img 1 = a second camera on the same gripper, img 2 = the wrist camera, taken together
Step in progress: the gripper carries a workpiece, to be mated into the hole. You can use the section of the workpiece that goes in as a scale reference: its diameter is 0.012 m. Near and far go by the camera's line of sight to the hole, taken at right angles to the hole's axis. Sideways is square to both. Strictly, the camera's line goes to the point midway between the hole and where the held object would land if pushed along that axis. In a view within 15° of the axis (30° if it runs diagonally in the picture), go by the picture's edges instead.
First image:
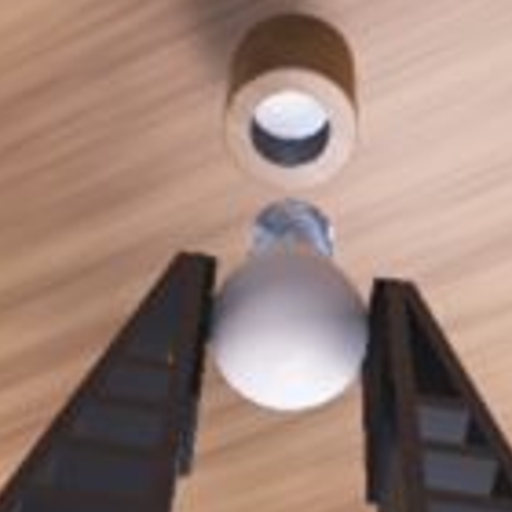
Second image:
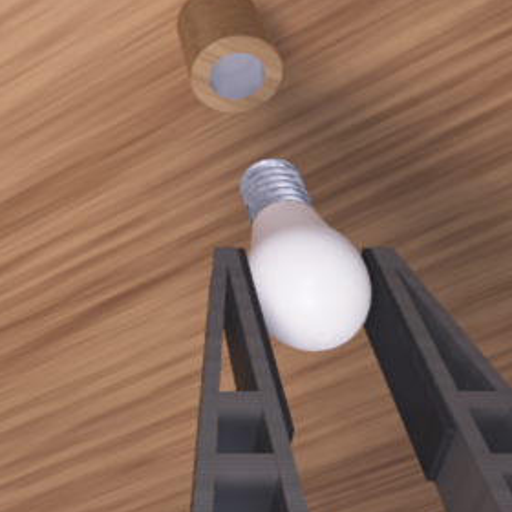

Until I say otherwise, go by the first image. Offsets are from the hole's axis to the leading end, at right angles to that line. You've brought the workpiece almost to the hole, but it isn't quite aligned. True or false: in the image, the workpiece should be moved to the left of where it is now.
True
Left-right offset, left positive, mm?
-0.9 mm
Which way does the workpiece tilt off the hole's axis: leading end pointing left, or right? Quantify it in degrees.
0°
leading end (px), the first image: [291, 235]
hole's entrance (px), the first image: [290, 131]
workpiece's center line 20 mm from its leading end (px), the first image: [288, 307]
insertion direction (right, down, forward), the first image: [0.13, -0.44, 0.89]
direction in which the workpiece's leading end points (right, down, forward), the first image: [0.13, -0.44, 0.89]
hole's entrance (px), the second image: [236, 76]
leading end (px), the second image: [269, 180]
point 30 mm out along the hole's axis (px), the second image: [266, 158]
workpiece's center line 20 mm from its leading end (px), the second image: [297, 260]
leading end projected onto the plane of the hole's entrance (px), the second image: [233, 77]
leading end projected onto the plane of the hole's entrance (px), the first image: [295, 130]
